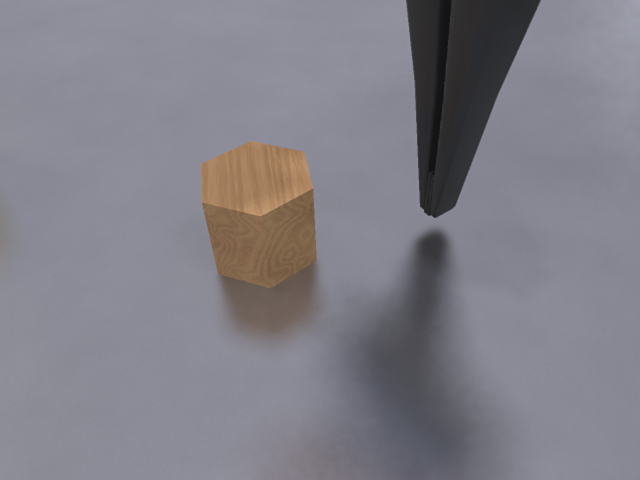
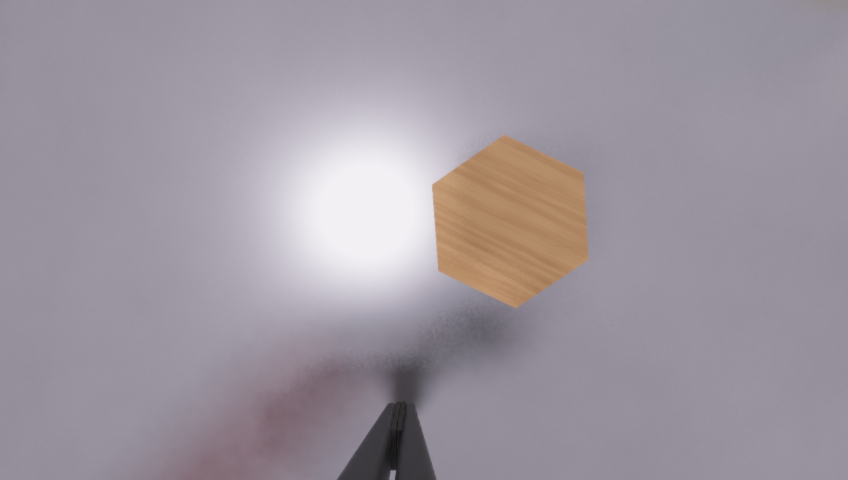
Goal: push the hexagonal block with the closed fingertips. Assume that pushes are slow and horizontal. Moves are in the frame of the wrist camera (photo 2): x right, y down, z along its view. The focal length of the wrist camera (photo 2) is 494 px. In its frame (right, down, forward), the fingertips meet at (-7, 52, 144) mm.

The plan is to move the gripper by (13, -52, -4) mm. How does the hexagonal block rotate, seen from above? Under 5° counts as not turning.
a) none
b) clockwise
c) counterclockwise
b
